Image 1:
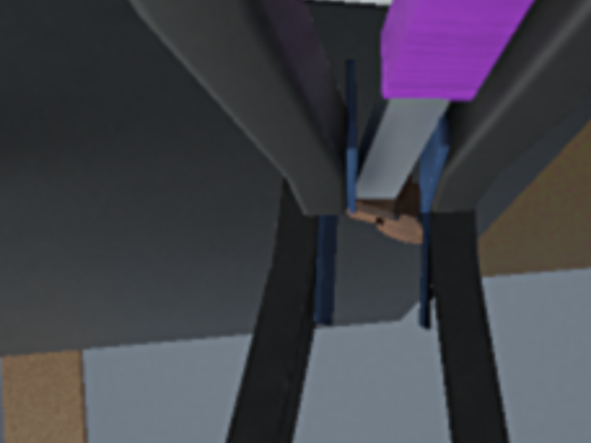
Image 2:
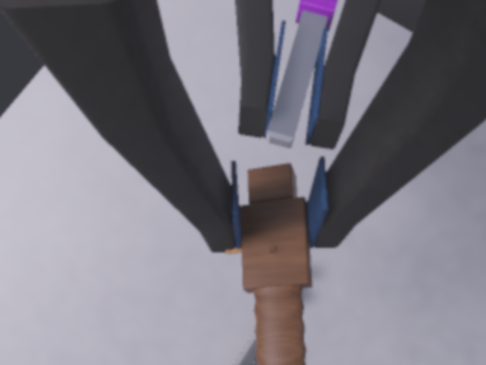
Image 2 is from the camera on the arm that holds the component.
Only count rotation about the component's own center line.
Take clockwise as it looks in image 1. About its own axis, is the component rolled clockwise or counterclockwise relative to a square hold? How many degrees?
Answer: clockwise, 14°
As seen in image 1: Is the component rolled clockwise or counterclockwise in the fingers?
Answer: clockwise
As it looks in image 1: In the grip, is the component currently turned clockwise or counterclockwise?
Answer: clockwise
